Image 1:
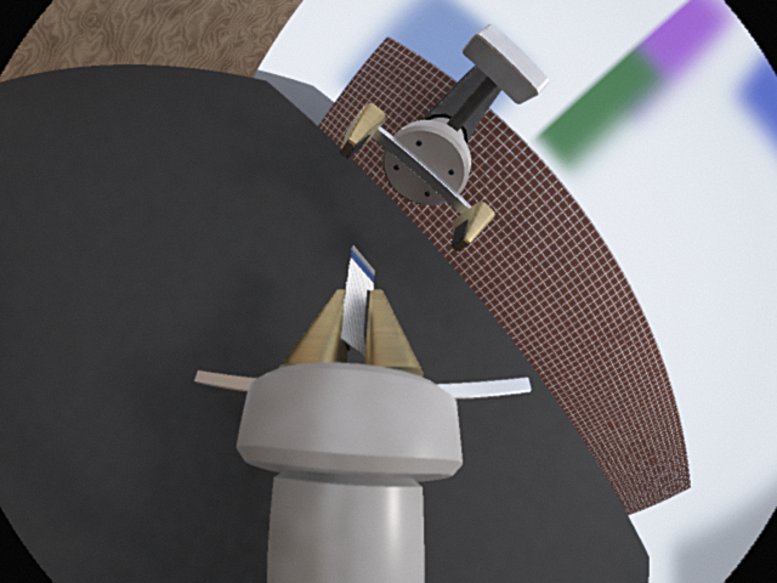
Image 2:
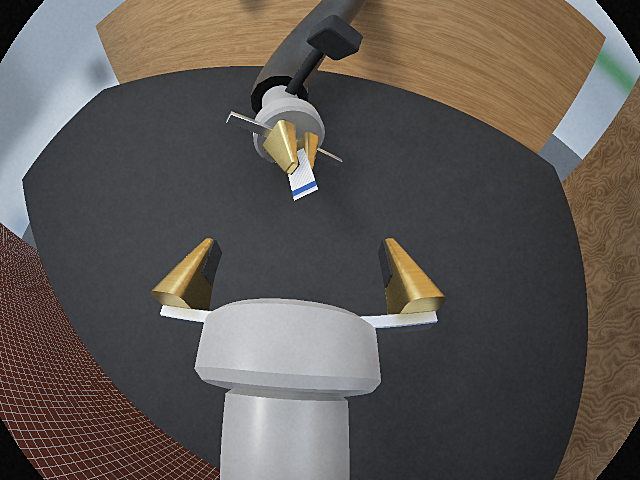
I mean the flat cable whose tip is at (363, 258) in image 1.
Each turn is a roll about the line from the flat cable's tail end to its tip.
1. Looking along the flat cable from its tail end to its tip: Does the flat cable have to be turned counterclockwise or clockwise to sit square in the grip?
clockwise

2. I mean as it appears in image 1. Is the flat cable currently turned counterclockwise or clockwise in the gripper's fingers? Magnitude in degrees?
30° counterclockwise
